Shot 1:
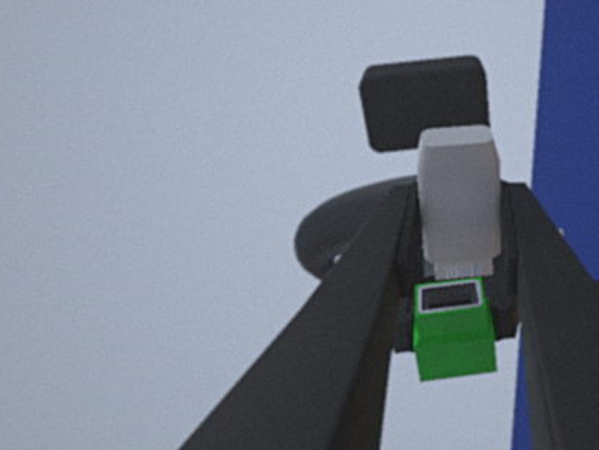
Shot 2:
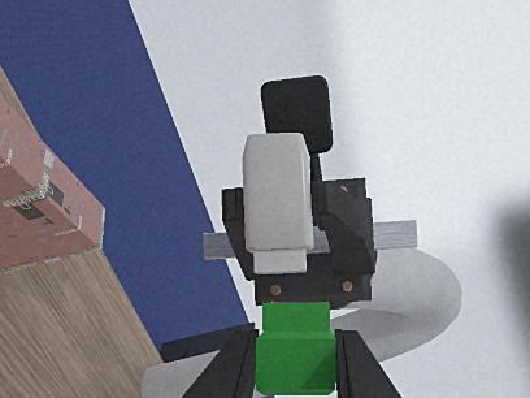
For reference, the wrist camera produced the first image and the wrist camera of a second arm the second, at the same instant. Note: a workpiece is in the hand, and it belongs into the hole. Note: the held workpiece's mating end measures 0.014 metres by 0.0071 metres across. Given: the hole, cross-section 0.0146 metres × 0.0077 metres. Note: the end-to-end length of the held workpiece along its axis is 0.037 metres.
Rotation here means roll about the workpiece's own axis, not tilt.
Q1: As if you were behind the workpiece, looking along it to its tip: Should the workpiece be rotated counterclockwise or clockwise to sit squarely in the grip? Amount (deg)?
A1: 6.2° clockwise
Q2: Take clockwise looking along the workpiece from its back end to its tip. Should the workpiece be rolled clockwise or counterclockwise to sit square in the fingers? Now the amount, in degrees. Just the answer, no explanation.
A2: 6.2° clockwise
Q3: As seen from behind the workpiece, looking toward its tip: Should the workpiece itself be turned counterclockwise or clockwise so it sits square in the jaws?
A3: Clockwise
